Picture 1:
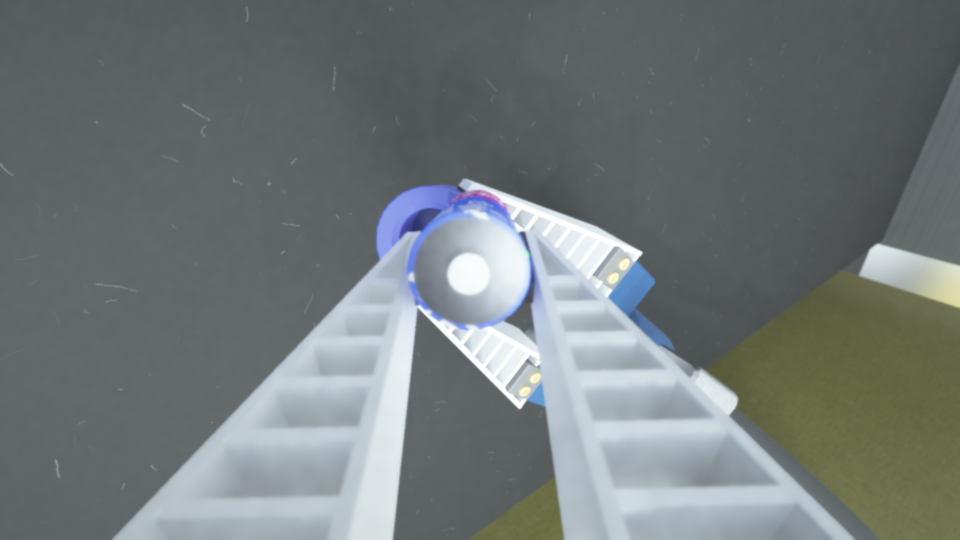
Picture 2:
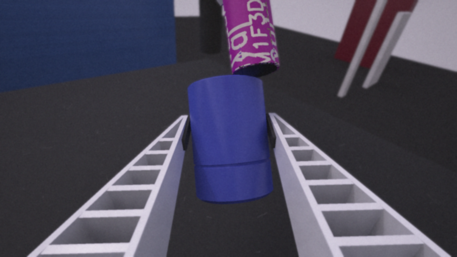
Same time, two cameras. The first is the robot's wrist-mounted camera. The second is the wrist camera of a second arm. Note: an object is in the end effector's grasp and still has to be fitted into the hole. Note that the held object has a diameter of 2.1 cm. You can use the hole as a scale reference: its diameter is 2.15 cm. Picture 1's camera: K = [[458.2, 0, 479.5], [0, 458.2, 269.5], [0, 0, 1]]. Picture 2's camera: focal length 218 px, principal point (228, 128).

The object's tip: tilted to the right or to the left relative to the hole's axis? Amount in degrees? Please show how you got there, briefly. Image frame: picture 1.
Tip at (477, 222)
50 mm back along its center line: (472, 251)
If it were straight, that would be at (477, 243)
The difference has a component of 4.9 px to the left
At about 4.73 px/mm, that's 4.9 / 4.73 = 1.0 mm
Its rear end leans asin(1.0 / 50) = 1° that way, so its tip points to the right
Final answer: Right, 1°

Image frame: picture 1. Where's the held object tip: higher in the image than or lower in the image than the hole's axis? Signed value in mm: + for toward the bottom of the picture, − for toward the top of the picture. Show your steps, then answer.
Tip at (477, 222), hole at (430, 241)
Gap along the axis ≈ 3.1 mm
Pushed straight in, it lands at (477, 221)
Its miss has a component of 19.5 px toward the top of the picture
Scale that way ≈ 3.06 px/mm
Offset = 19.5 / 3.06 = 6.4 mm
Final answer: -6.4

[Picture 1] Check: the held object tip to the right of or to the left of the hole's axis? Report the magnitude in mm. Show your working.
Tip at (477, 222), hole at (430, 241)
Gap along the axis ≈ 3.1 mm
Pushed straight in, it lands at (477, 221)
Its miss has a component of 46.9 px to the right
Scale that way ≈ 3.07 px/mm
Offset = 46.9 / 3.07 = 15.3 mm
Final answer: Right, 15.3 mm

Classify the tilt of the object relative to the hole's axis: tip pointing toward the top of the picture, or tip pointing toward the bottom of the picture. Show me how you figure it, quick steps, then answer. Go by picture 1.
Tip at (477, 222)
50 mm back along its center line: (472, 251)
If it were straight, that would be at (477, 243)
The difference has a component of 8.0 px toward the bottom of the picture
At about 4.69 px/mm, that's 8.0 / 4.69 = 1.7 mm
Its rear end leans asin(1.7 / 50) = 2° that way, so its tip points toward the top of the picture
Final answer: Up
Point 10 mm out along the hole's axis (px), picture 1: (427, 245)
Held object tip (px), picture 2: (255, 71)
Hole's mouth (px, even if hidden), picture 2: (225, 86)
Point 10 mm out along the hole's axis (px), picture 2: (223, 66)
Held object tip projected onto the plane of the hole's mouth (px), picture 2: (256, 78)

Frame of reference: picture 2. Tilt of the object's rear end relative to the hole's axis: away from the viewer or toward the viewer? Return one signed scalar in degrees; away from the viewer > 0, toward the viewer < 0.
0
